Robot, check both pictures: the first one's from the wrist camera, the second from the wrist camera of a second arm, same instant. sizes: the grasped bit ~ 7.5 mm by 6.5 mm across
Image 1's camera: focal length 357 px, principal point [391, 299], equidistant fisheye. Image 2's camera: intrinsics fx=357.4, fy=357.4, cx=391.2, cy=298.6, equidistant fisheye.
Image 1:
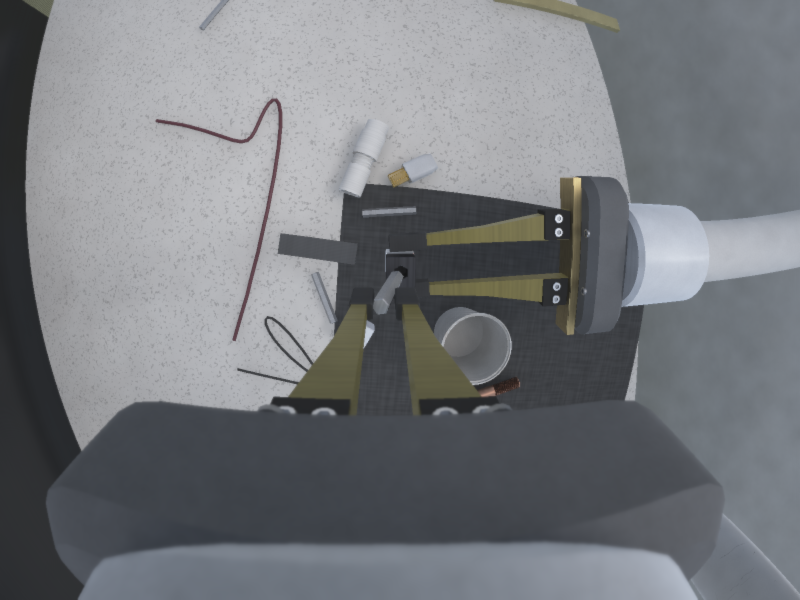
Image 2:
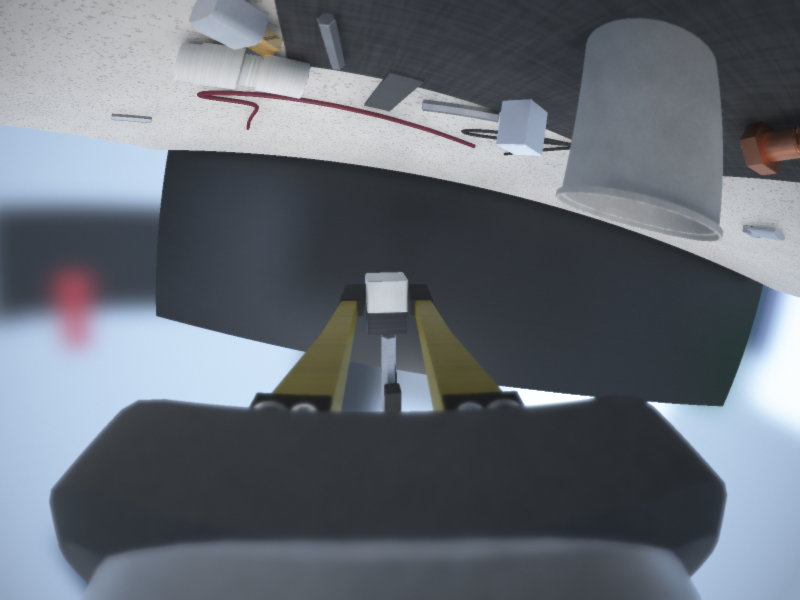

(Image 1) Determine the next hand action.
Tilt the grasped bit's rear end 10 degrees right, pivoting on its tip. Turn it 19 degrees counterclockwise, as seen from its rear end. Shift the grasped bit 2.4 mm right and 1.2 mm up in the image. Then slide it straight in.
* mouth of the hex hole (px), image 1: [400, 272]
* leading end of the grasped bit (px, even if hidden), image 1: [396, 277]
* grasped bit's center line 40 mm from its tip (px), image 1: [383, 301]
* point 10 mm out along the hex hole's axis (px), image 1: [401, 277]
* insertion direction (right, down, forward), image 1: [-0.02, -0.32, 0.95]
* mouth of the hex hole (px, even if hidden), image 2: [386, 328]
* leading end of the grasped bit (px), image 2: [388, 333]
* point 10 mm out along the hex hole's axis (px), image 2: [386, 348]
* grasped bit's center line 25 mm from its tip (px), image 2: [388, 376]
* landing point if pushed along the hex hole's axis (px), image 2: [388, 326]
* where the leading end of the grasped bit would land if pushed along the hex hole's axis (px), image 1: [396, 275]
